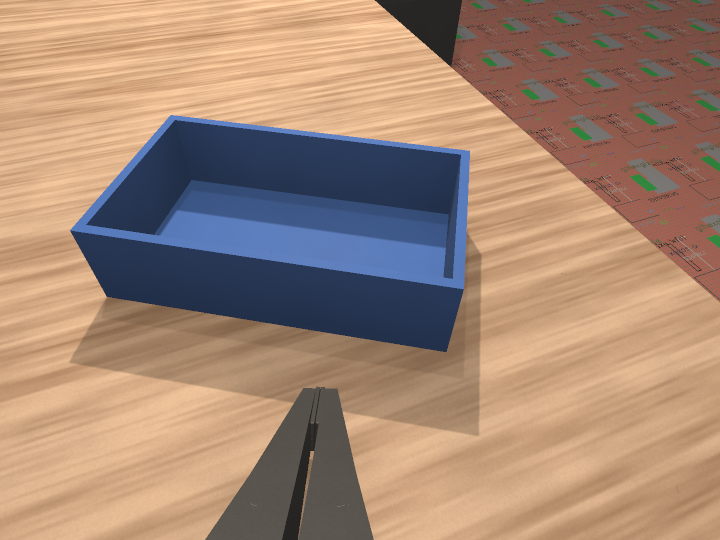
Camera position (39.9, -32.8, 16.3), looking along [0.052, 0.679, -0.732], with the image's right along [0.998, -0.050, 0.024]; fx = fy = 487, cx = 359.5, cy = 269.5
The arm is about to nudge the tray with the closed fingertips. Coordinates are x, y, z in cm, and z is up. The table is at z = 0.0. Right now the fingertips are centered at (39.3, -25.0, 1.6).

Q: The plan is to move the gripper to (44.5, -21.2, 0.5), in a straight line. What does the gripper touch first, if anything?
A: The tray

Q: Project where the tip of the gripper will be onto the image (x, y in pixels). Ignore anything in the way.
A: (449, 323)

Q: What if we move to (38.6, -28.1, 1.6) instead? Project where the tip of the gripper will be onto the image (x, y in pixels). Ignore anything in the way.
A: (295, 502)

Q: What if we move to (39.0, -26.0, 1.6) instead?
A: (309, 429)
